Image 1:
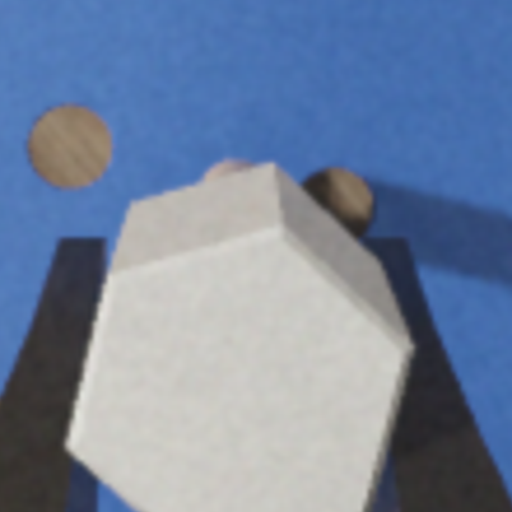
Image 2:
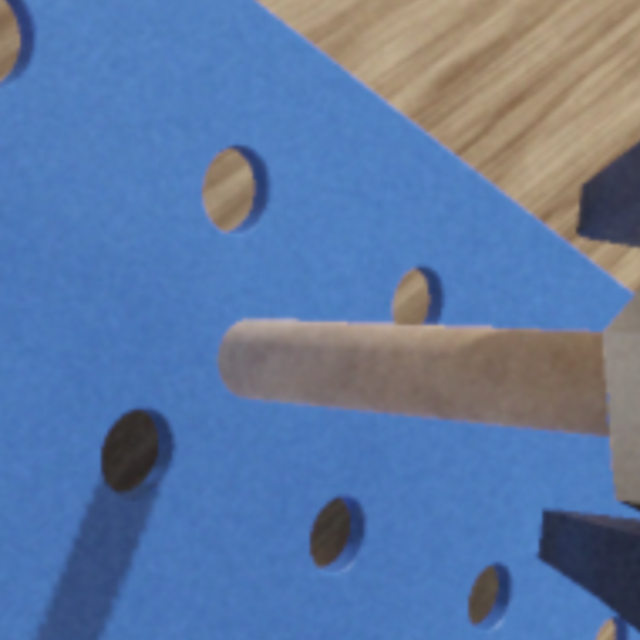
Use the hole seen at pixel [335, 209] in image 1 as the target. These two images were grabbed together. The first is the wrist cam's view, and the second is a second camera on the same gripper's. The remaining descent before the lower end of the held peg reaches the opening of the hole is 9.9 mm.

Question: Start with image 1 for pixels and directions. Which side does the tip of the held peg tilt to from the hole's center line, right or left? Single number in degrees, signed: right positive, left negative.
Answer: 4.4

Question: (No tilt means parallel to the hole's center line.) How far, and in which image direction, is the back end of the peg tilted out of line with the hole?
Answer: 4.4° to the left

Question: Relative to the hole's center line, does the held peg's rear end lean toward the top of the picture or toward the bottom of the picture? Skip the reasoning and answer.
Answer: down

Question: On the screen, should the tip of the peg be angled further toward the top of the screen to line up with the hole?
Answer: No

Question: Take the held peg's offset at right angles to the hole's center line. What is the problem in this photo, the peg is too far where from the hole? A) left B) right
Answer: A

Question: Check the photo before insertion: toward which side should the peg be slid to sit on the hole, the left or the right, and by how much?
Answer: The right, 9.9 mm

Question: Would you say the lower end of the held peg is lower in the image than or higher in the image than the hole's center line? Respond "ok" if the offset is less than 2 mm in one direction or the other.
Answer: ok
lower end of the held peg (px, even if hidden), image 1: [236, 196]
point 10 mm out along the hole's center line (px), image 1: [349, 212]
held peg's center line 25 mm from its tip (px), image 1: [237, 245]
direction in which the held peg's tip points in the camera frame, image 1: [0.00, -0.14, 0.99]
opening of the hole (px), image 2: [139, 453]
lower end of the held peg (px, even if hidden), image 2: [246, 358]
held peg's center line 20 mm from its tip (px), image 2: [403, 369]
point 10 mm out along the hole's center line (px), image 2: [212, 475]
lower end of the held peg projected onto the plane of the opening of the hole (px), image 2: [172, 343]
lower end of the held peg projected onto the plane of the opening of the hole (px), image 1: [228, 193]

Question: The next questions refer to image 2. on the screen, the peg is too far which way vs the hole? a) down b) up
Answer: b
